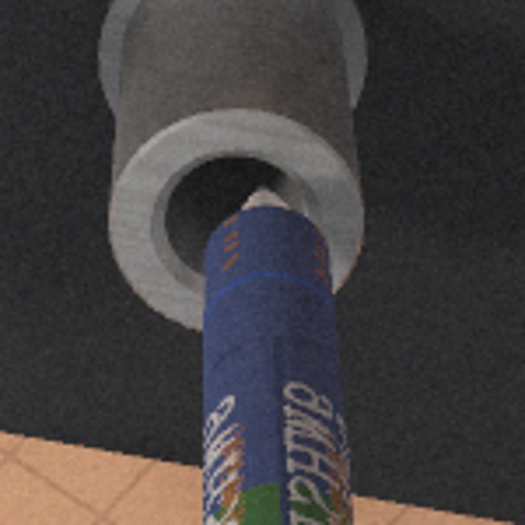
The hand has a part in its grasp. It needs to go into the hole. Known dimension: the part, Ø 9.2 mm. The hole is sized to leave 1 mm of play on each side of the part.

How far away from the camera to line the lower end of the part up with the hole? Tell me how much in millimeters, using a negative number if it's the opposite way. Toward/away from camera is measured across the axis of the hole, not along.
4

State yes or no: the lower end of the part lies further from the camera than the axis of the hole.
No
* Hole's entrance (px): (236, 226)
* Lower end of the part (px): (263, 189)
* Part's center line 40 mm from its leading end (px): (277, 490)
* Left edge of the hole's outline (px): (164, 228)
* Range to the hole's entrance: 20.3 cm
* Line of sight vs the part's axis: 28°
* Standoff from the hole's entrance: 2 mm
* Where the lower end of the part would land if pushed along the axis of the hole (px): (263, 180)
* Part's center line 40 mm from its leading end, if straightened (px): (277, 490)
